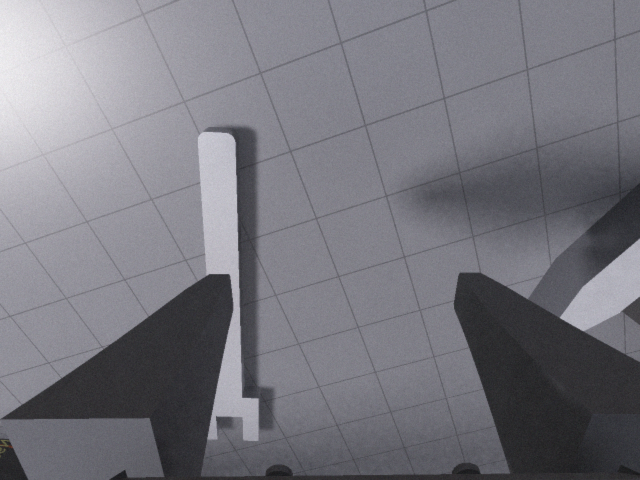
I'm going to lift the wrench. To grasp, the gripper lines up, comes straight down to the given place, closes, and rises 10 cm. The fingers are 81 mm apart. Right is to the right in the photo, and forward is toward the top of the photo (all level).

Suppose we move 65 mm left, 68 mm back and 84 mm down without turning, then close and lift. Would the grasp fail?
No.

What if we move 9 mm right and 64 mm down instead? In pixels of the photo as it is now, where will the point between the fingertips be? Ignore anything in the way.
(355, 217)

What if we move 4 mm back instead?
(343, 299)

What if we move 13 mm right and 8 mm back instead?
(377, 308)

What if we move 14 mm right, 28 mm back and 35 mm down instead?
(369, 298)

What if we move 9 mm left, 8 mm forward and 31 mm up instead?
(321, 325)

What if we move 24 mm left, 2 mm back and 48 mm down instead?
(286, 235)

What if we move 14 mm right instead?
(382, 289)
